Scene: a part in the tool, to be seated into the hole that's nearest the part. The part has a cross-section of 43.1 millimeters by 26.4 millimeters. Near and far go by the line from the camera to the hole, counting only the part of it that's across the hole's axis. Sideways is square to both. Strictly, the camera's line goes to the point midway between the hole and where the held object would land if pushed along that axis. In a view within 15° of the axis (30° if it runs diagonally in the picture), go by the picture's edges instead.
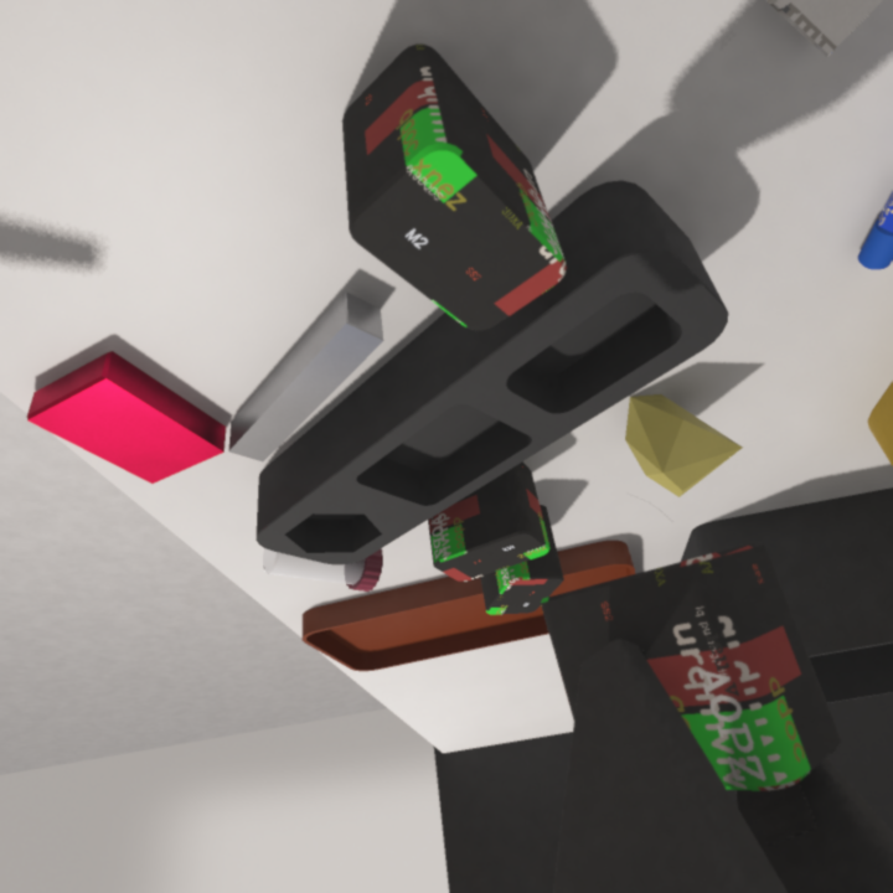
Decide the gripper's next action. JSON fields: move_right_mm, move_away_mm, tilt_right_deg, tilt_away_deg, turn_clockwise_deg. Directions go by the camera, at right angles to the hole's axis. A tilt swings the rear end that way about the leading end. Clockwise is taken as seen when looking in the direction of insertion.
{"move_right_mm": 3.7, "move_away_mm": 9.9, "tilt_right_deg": 0, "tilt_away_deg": -19, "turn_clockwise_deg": 10}
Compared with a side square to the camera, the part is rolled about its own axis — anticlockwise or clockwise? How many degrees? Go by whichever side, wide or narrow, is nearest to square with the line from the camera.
anticlockwise, 35°
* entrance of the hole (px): (591, 359)
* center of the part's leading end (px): (645, 571)
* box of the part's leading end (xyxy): [534, 539, 767, 600]
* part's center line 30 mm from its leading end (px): (695, 724)
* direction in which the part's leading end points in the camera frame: [-0.24, -0.93, 0.27]
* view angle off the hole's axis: 52°
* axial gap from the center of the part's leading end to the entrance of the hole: 65 mm
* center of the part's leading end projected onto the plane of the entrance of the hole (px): (571, 342)
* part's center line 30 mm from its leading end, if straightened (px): (694, 726)
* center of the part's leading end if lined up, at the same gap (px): (667, 582)
